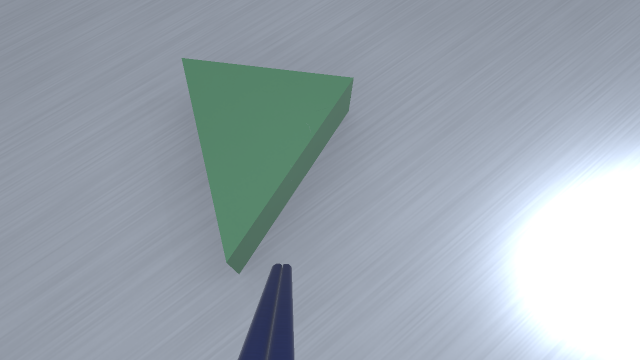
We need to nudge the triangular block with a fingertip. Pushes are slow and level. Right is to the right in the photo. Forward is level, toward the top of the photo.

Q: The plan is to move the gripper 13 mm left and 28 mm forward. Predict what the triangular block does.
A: It slides, and turns clockwise by about 20° (seen from above).

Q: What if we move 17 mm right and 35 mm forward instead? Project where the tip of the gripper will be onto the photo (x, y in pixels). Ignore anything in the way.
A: [335, 166]

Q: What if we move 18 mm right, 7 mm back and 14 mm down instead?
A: [338, 297]

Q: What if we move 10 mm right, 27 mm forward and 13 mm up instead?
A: [315, 172]

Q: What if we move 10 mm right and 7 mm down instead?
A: [313, 274]

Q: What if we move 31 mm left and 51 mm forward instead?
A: [198, 124]

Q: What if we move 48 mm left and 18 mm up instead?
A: [101, 259]
